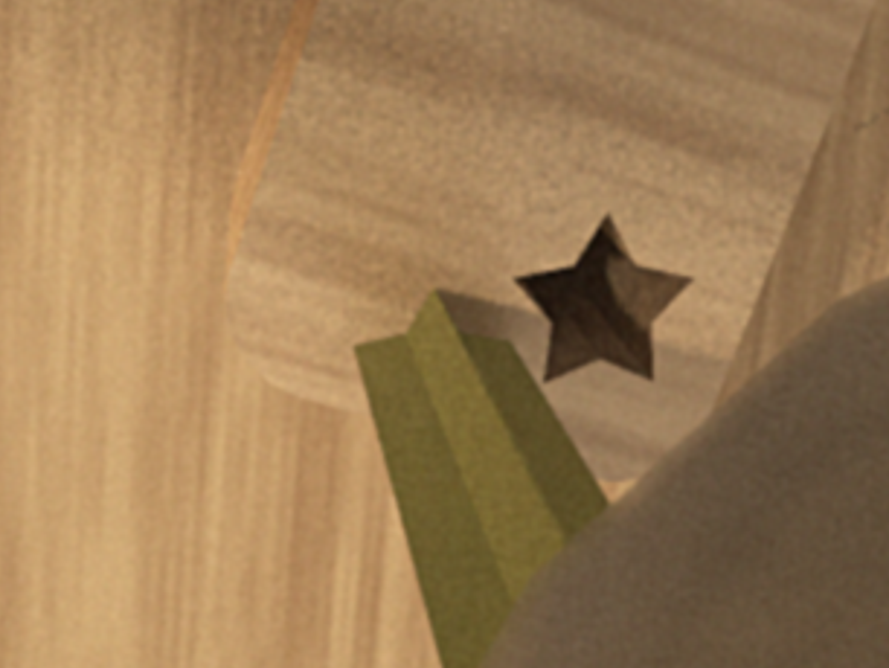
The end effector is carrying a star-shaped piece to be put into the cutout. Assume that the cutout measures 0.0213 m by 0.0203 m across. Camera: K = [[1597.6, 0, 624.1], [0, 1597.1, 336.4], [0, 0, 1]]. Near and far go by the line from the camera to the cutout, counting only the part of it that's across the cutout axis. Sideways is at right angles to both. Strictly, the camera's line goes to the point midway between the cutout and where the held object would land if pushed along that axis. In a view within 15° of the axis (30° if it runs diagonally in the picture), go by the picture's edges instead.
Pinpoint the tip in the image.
(432,367)
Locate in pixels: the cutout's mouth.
(602,307)
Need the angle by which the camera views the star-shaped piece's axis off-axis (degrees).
18
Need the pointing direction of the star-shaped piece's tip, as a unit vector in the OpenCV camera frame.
[-0.24, -0.27, 0.93]
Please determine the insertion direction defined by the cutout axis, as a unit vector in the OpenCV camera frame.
[-0.22, -0.28, 0.94]
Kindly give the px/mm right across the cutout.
8.8
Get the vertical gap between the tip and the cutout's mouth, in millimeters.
0.3
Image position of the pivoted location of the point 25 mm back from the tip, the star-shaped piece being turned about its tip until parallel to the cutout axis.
(459,443)
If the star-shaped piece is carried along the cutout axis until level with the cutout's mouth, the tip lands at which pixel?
(432,367)
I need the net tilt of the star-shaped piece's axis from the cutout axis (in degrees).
1
